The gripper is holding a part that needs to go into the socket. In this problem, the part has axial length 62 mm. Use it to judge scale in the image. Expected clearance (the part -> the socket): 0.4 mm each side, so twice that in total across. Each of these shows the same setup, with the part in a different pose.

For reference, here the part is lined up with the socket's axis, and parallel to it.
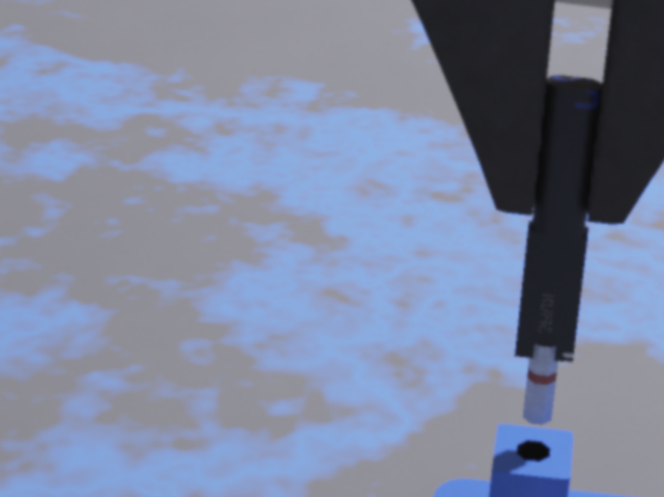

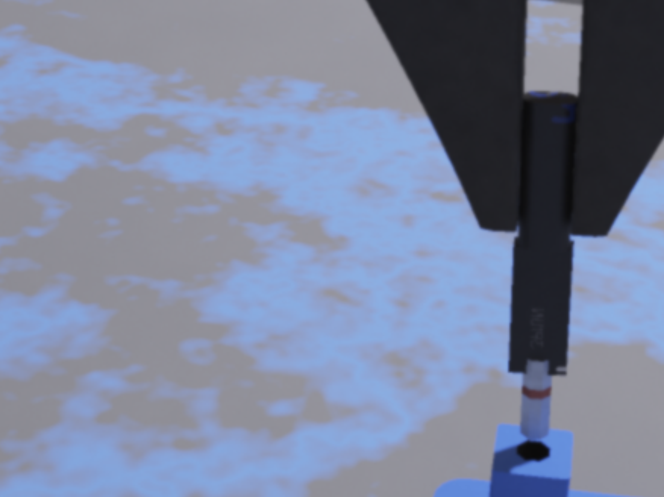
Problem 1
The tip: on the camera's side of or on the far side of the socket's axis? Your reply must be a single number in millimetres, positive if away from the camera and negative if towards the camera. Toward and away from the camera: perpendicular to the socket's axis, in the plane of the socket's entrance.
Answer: 0.3
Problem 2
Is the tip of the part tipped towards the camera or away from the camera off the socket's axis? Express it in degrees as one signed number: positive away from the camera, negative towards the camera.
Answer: -1

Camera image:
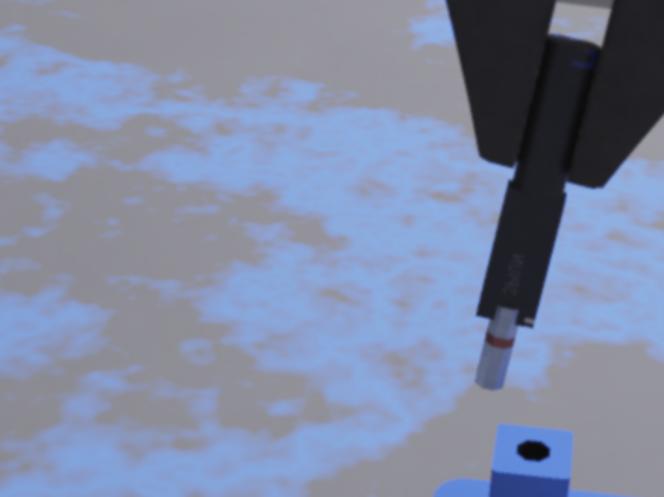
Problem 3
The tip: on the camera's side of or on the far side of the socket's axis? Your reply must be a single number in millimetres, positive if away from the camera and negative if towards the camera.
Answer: 0.9
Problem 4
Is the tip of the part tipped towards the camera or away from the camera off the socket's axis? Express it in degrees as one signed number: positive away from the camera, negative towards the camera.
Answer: -5

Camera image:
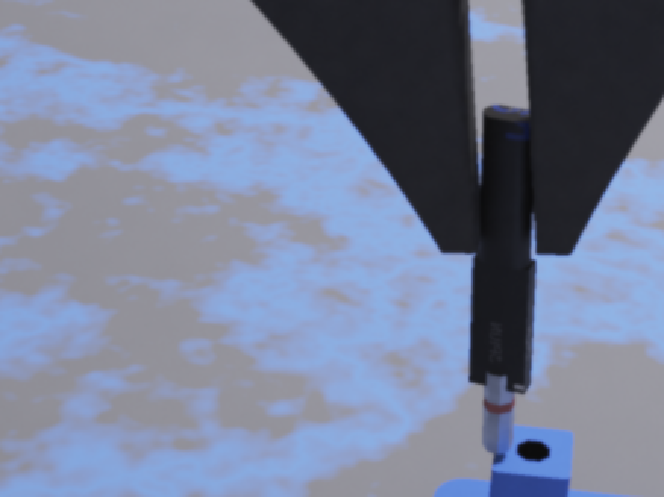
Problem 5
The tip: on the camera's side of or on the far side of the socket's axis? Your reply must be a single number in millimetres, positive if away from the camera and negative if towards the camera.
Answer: -1.6
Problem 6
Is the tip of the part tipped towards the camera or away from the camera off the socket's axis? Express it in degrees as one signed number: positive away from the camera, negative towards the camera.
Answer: 0

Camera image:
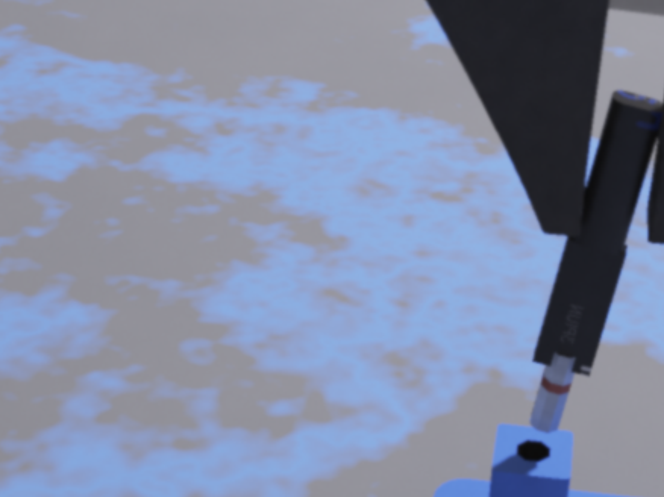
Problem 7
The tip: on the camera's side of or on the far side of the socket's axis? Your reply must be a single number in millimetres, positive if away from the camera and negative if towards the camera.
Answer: -0.9
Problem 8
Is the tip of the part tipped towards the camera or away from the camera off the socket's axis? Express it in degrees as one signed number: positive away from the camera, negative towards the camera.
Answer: 0

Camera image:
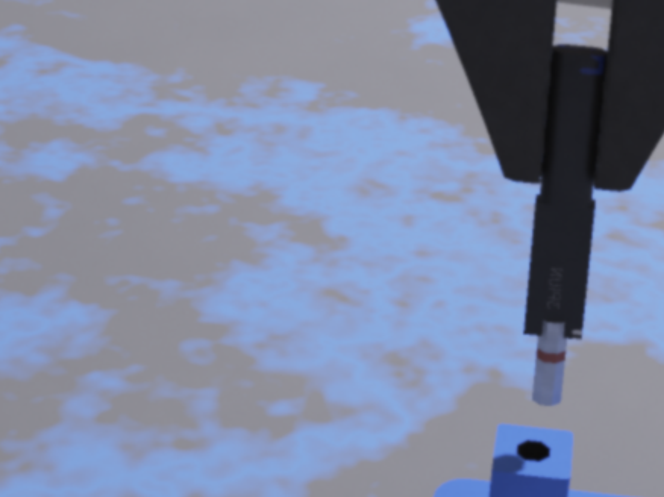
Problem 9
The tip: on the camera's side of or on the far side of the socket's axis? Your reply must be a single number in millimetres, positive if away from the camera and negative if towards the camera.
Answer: 0.2
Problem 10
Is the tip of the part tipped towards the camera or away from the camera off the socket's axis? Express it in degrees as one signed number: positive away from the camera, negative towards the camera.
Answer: -5

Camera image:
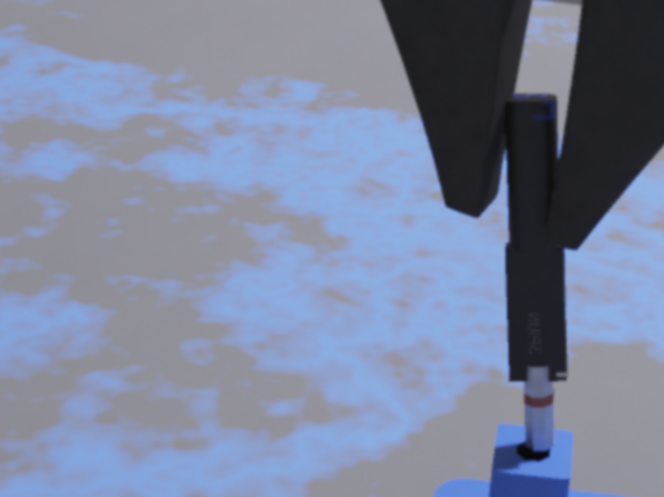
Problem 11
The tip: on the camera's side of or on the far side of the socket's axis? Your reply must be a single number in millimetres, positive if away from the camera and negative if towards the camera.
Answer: 0.6
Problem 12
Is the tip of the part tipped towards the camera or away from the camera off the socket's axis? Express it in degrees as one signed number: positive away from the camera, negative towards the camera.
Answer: -7

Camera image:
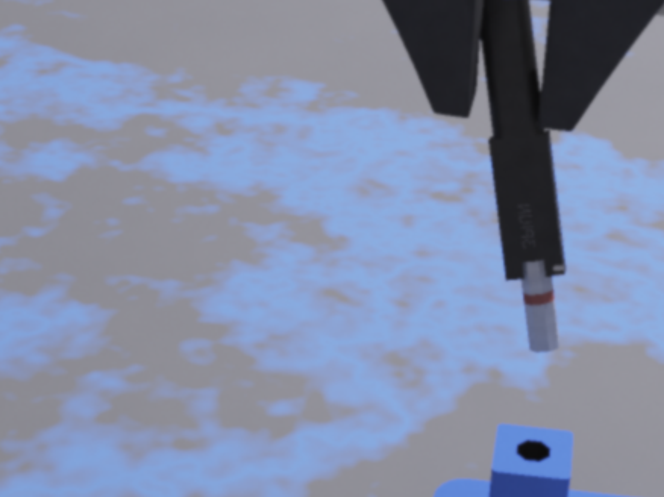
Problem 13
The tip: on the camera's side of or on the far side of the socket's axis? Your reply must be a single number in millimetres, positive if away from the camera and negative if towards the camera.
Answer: 0.0
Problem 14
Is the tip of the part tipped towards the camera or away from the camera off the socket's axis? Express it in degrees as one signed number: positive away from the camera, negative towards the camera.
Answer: -14
